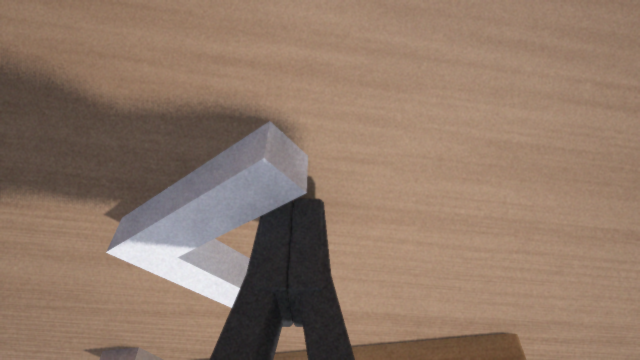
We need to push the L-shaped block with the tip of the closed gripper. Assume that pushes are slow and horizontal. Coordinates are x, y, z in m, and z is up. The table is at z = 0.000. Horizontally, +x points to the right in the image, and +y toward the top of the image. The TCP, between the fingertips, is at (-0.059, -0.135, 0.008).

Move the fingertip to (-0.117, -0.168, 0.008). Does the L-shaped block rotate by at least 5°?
Yes

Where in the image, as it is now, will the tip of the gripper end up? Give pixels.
(157, 270)

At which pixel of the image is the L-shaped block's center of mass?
(206, 233)
